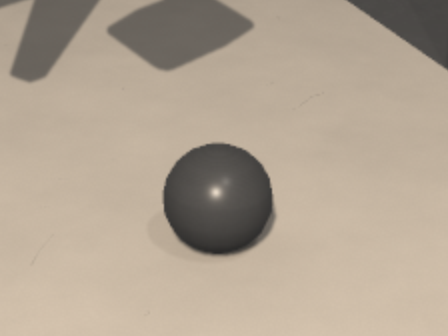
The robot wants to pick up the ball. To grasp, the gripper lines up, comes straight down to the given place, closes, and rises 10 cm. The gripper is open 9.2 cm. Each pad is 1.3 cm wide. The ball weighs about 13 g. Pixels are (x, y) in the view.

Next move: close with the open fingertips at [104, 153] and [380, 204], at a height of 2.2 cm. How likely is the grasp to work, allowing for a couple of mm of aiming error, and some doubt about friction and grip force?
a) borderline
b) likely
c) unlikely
a
